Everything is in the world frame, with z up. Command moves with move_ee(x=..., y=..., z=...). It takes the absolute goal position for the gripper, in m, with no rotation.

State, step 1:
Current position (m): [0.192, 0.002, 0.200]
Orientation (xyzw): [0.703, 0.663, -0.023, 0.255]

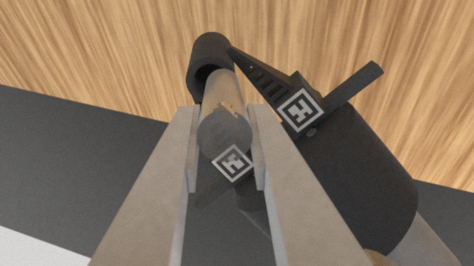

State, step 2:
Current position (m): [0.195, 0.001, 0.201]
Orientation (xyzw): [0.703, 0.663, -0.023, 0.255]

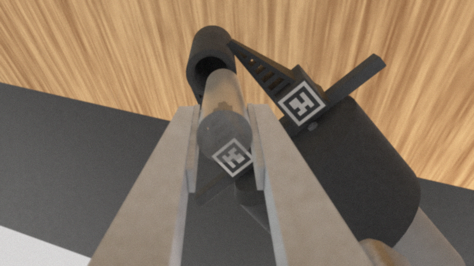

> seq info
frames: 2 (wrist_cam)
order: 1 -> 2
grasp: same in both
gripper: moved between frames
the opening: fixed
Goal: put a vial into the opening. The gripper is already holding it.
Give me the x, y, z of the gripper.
[0.195, 0.001, 0.201]
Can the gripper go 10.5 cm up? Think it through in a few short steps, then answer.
Now at [0.195, 0.001, 0.201]
Move by [0.000, 0.000, 0.105]
x: 0.195 + 0.000 = 0.195
y: 0.001 + 0.000 = 0.001
z: 0.201 + 0.105 = 0.306
So: move_ee(x=0.195, y=0.001, z=0.306)
